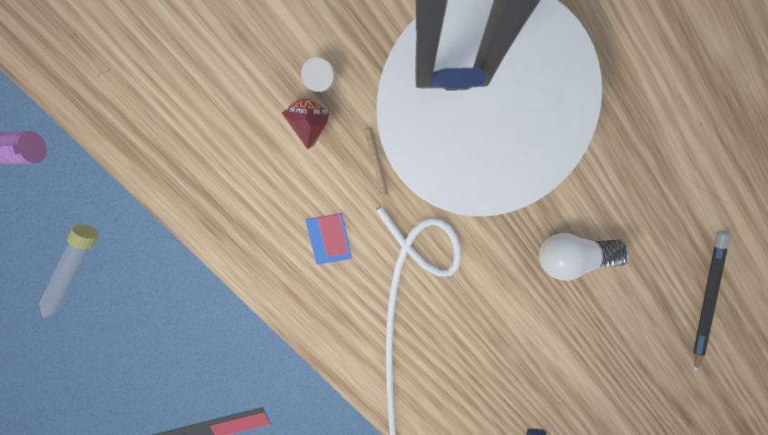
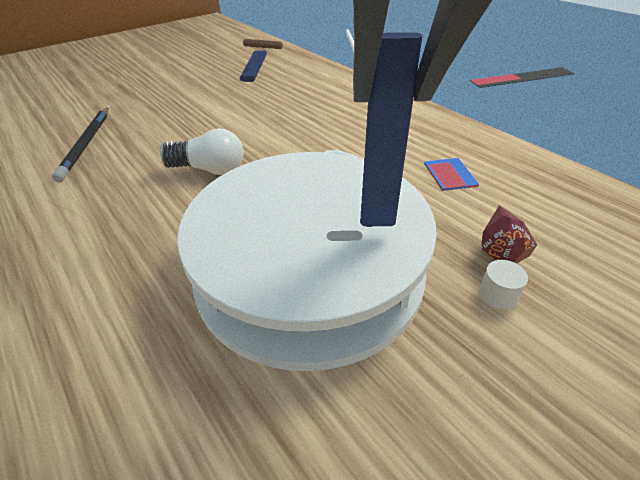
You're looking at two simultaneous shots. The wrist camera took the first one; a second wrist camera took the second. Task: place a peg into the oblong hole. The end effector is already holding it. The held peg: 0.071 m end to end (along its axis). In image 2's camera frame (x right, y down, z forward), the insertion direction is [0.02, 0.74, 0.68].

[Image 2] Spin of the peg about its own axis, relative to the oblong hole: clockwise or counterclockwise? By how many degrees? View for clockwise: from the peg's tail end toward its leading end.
Clockwise, 1°
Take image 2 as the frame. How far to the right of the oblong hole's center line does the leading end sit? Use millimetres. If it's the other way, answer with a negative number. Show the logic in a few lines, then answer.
Leading end at (377, 222), oblong hole at (344, 235)
Gap along the axis ≈ 7.7 mm
Pushed straight in, it lands at (376, 236)
Its miss has a component of 31.9 px right
Scale that way ≈ 2.36 px/mm
Offset = 31.9 / 2.36 = 13.5 mm
Answer: 13.5
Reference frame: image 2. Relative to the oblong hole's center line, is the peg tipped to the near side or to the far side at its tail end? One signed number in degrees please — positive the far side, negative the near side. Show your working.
Leading end at (377, 222)
50 mm back along its center line: (390, 105)
If it were straight, that would be at (389, 105)
The difference has a component of 0.4 px to the far side
At about 1.32 px/mm, that's 0.4 / 1.32 = 0.3 mm
Its tail end leans asin(0.3 / 50) = 0° that way
Answer: 0
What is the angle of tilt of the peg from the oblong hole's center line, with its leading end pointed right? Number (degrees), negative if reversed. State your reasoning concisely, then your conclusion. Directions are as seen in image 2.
Leading end at (377, 222)
50 mm back along its center line: (390, 105)
If it were straight, that would be at (389, 105)
The difference has a component of 0.1 px right
At about 3.07 px/mm, that's 0.1 / 3.07 = 0.0 mm
Its tail end leans asin(0.0 / 50) = 0° that way
Answer: 0
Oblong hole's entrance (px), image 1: (457, 83)
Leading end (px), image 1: (432, 82)
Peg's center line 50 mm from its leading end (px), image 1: (449, 79)
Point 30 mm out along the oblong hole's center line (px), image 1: (470, 81)
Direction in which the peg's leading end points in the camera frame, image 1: [0.00, -0.32, 0.95]
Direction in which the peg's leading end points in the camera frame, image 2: [0.02, 0.74, 0.67]
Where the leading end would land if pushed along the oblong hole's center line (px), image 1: (430, 82)
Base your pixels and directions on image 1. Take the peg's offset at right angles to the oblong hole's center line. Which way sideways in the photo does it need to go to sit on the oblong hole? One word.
right
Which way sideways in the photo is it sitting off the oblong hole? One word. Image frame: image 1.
left
